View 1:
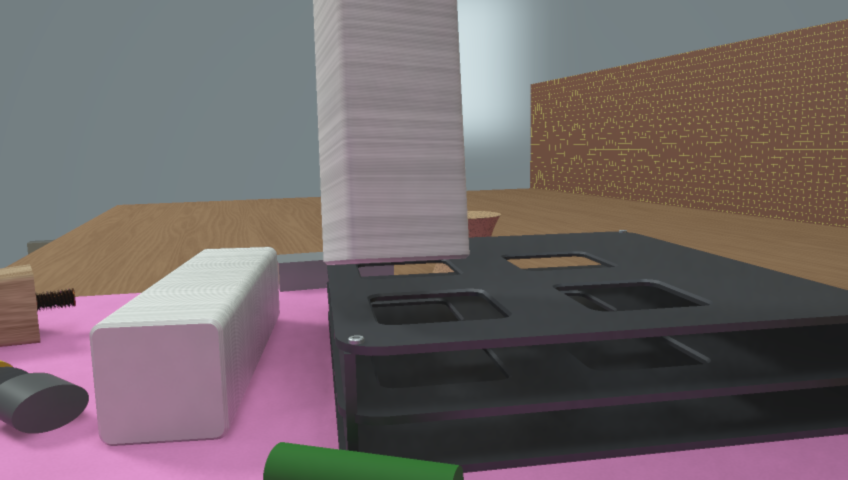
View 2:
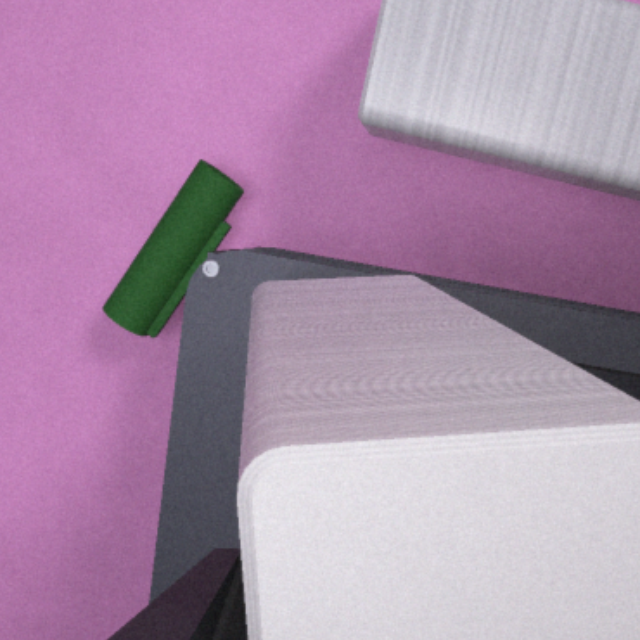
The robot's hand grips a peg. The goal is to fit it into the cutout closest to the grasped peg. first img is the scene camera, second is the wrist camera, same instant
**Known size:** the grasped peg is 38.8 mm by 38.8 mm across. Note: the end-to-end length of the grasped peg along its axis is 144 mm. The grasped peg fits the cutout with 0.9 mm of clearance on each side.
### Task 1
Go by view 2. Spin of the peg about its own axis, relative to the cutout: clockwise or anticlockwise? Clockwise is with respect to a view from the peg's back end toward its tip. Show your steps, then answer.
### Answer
Across its tip, its midline runs from [262, 368] to [421, 359]
Matched to the cutout, that would run from [262, 351] to [420, 375]
So it's rolled about 12° anticlockwise
Answer: Anticlockwise
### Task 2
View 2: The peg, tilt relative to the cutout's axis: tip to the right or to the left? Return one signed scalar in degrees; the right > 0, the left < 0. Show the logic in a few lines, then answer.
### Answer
Tip at [342, 363]
50 mm back along its center line: [365, 412]
If it were straight, that would be at [315, 403]
The difference has a component of 50.0 px to the right
At about 5.62 px/mm, that's 50.0 / 5.62 = 8.9 mm
Its back end leans asin(8.9 / 50) = 10° that way, so its tip points to the left
Answer: -10
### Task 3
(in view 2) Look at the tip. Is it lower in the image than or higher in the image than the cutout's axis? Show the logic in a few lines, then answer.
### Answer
Tip at [342, 363], cutout at [339, 407]
Gap along the axis ≈ 14.9 mm
Pushed straight in, it lands at [348, 354]
Its miss has a component of 53.1 px toward the top of the picture
Scale that way ≈ 4.04 px/mm
Offset = 53.1 / 4.04 = 13.1 mm
Answer: Higher
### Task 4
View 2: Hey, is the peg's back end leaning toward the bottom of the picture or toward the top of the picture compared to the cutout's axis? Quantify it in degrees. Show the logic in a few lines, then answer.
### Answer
Tip at [342, 363]
50 mm back along its center line: [365, 412]
If it were straight, that would be at [315, 403]
The difference has a component of 9.1 px toward the bottom of the picture
At about 5.54 px/mm, that's 9.1 / 5.54 = 1.6 mm
Its back end leans asin(1.6 / 50) = 2° that way, so its tip points toward the top of the picture
Answer: 2° down
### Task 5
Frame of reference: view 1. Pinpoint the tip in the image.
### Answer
[393, 261]
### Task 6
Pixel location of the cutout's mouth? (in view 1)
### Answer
[435, 304]
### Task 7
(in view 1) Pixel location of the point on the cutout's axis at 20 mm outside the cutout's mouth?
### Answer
[434, 244]
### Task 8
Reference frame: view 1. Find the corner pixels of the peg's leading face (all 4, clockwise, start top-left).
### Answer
[325, 265], [353, 263], [468, 258], [426, 260]
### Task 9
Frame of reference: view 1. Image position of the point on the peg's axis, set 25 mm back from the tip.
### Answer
[390, 184]
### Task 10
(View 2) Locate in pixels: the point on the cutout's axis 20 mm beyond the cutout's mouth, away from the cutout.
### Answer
[330, 424]
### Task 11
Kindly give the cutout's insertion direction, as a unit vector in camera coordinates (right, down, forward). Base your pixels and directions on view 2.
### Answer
[0.04, -0.23, 0.97]
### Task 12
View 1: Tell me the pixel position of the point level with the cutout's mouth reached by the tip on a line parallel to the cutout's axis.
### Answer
[394, 307]
